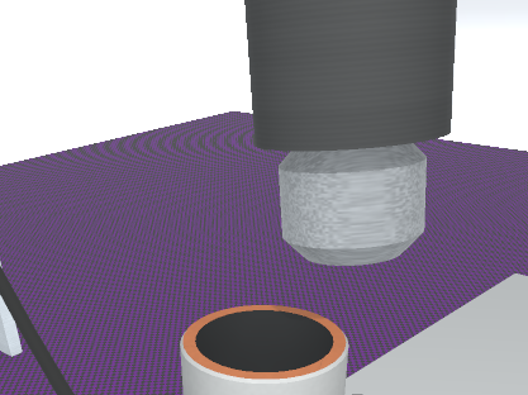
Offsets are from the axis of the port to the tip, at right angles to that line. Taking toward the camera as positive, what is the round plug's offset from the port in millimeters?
-4.7 mm
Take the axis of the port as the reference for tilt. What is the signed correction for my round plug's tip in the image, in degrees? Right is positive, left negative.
-5.0°
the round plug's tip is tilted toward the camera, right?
yes
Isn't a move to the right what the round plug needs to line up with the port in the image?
No
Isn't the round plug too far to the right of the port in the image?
Yes
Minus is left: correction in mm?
-11.2 mm
